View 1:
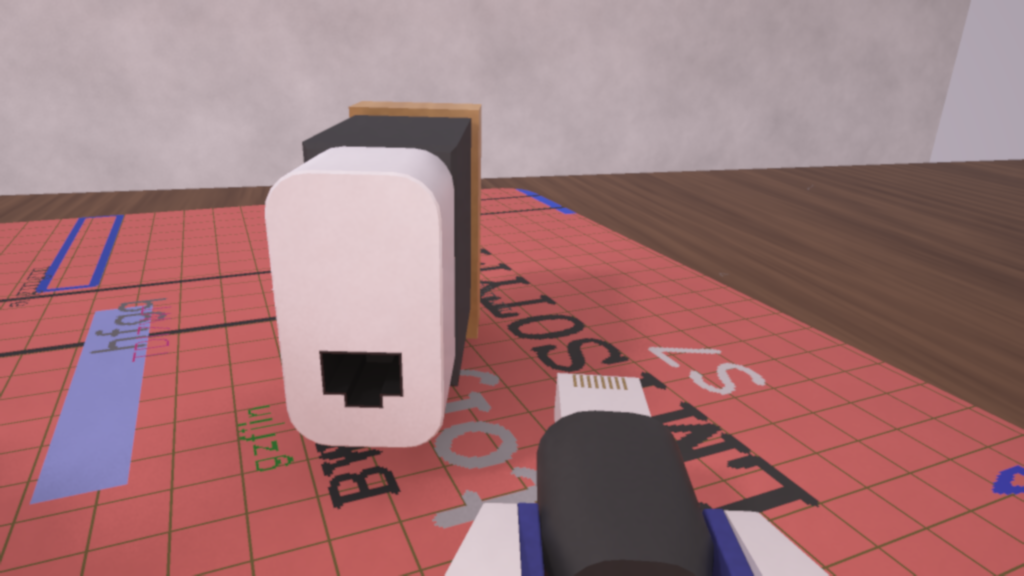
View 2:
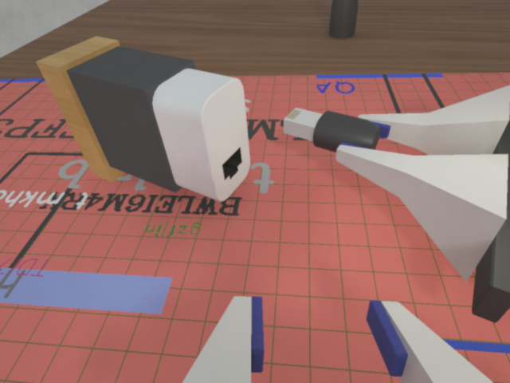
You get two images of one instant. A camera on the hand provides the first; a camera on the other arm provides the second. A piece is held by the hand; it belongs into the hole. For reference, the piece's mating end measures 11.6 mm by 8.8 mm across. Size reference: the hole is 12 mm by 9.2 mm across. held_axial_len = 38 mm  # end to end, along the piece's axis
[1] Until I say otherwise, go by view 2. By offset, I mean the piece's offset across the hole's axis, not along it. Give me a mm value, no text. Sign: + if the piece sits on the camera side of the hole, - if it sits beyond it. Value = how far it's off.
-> -26.8
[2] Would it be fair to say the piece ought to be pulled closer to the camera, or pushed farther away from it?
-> pulled
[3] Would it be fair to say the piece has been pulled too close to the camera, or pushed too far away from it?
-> pushed
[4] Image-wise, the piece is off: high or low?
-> High
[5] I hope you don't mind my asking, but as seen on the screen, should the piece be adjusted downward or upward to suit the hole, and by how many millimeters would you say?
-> Downward, 23.5 mm
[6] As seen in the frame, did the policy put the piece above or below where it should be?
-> Above
